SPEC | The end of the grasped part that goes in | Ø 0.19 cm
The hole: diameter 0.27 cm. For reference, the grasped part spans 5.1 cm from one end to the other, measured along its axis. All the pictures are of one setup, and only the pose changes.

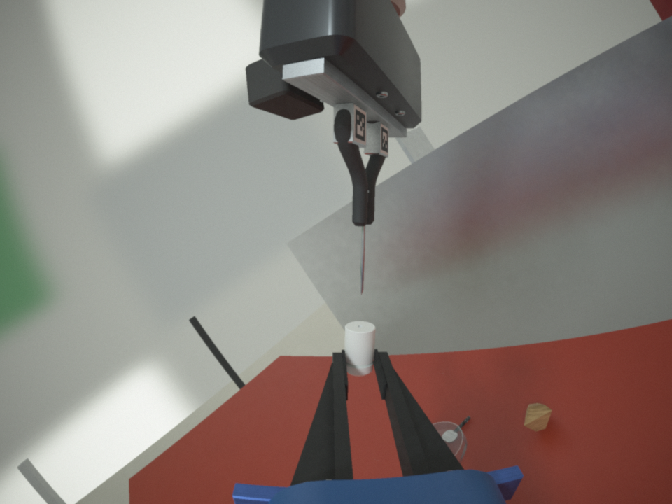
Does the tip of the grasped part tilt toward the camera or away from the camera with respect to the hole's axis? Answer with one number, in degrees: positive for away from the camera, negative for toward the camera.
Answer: 0
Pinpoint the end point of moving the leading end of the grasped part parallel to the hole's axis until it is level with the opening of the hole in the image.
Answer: (360, 326)

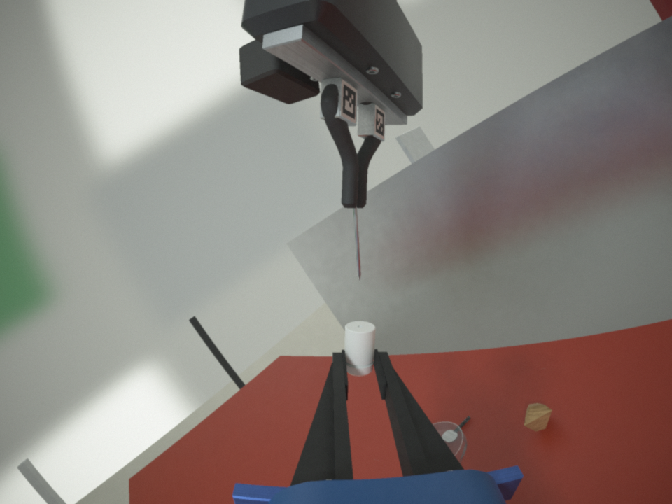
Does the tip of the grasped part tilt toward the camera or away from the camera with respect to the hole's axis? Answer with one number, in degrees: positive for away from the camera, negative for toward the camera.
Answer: 4
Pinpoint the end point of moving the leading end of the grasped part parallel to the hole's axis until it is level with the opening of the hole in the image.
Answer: (357, 329)

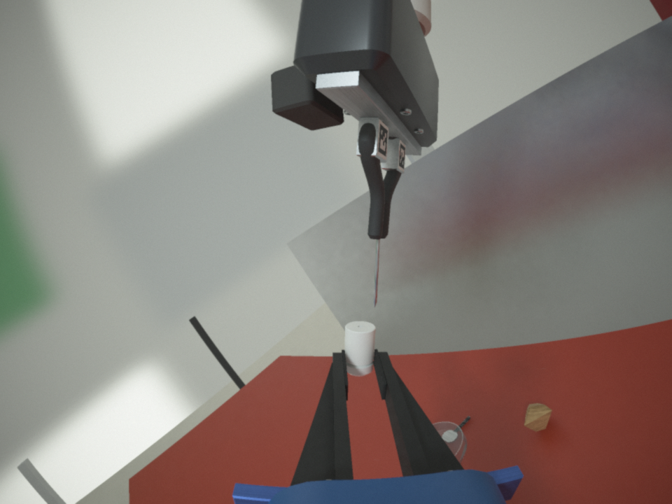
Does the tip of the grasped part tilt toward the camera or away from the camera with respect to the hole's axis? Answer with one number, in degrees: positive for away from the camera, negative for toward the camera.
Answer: -2
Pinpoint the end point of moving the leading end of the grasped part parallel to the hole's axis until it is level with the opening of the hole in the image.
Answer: (373, 326)

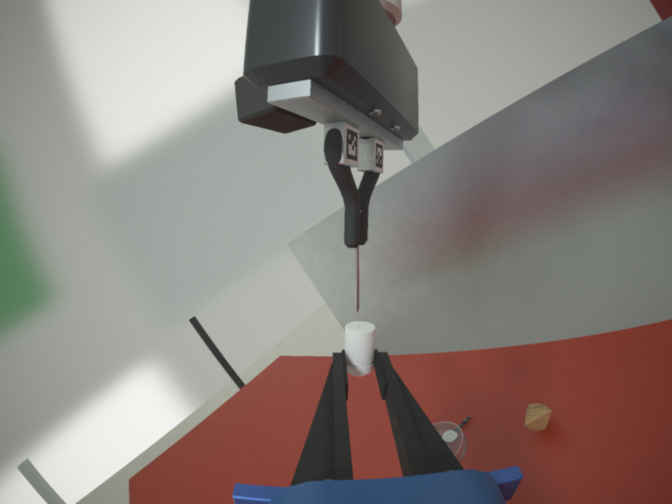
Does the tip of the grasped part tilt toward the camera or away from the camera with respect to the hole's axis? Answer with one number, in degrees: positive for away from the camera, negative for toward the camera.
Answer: 5
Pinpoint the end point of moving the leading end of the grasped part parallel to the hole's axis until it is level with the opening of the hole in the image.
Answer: (356, 327)

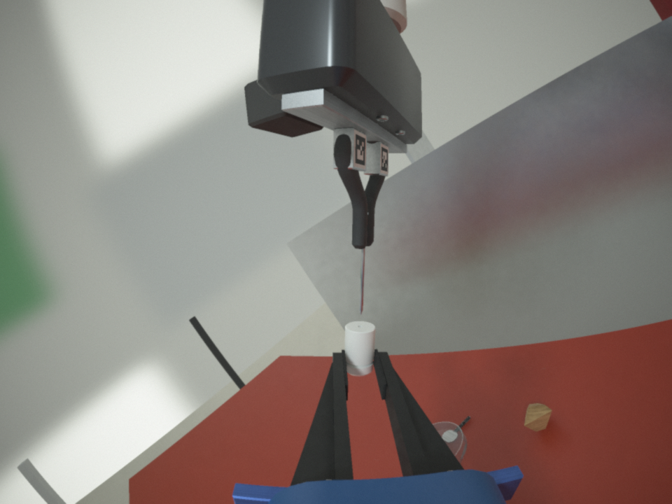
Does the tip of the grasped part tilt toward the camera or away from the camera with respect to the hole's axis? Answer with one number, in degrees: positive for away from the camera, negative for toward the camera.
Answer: 0
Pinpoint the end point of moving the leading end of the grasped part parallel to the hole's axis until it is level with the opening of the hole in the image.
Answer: (360, 326)

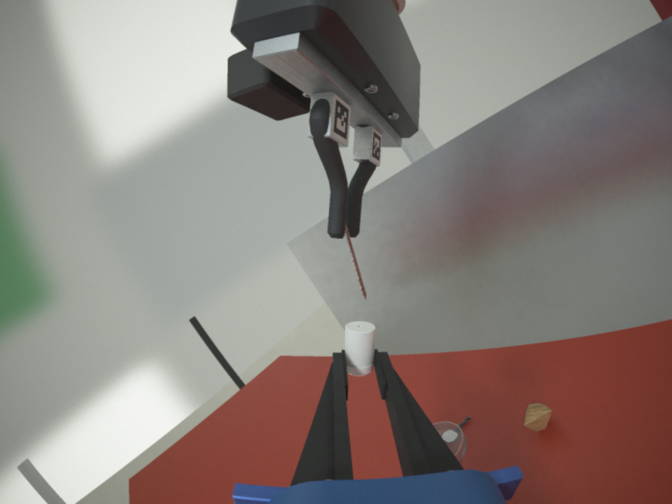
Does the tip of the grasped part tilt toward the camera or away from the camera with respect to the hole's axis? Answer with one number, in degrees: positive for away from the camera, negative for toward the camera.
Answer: 20
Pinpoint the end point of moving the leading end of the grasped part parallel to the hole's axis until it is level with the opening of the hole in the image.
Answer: (364, 330)

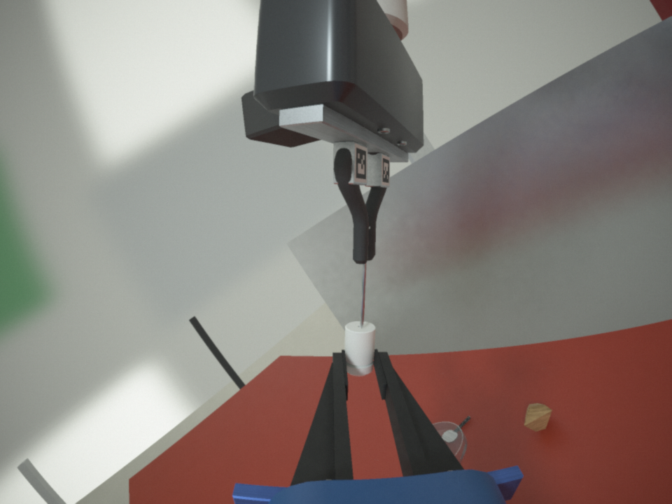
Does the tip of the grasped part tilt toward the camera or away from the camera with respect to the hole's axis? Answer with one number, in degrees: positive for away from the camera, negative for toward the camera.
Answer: 1
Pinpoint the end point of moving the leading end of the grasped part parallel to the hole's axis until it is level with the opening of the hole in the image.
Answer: (361, 328)

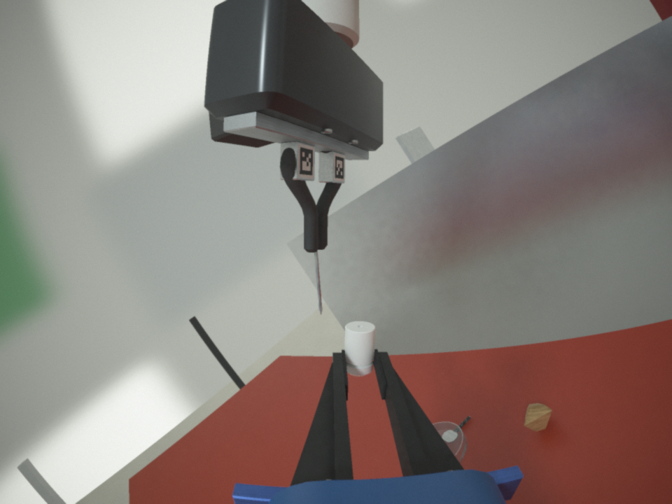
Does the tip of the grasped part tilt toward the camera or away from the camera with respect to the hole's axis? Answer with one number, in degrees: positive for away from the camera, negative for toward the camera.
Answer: -3
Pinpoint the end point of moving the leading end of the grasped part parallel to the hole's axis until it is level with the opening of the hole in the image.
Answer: (321, 319)
